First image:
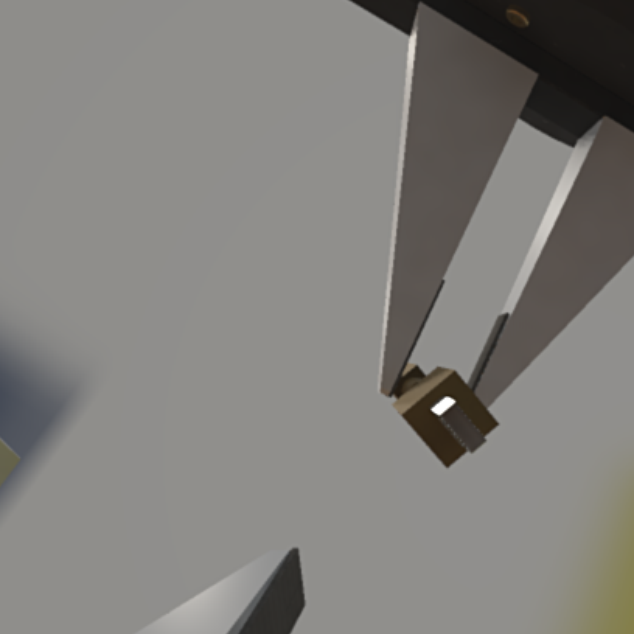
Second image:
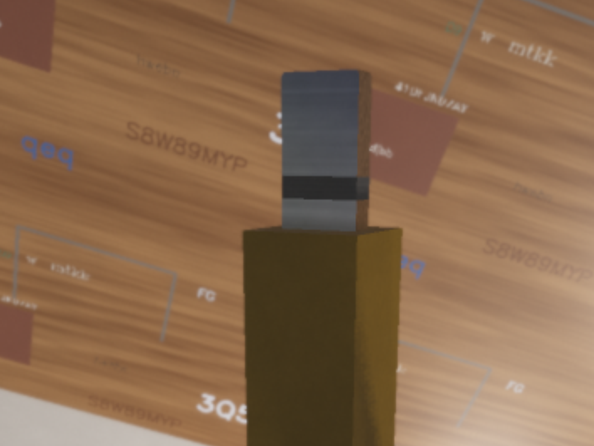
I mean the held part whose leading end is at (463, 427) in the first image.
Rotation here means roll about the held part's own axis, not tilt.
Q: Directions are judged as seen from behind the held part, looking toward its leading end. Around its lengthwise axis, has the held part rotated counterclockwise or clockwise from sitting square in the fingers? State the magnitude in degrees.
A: counterclockwise, 25 deg
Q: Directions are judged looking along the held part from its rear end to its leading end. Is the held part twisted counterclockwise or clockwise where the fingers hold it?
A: counterclockwise
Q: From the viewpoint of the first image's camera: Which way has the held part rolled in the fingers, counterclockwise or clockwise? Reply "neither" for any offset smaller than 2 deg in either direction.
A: clockwise
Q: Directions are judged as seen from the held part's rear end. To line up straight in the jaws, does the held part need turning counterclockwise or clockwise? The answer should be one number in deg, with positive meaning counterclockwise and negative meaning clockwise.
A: -25
